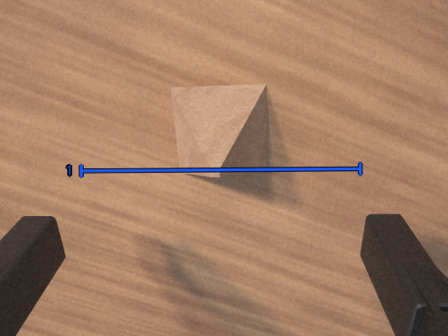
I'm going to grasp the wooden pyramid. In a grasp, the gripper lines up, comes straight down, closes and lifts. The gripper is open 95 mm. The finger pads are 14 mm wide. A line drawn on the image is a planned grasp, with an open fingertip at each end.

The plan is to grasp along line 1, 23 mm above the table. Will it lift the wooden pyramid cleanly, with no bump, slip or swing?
Yes.
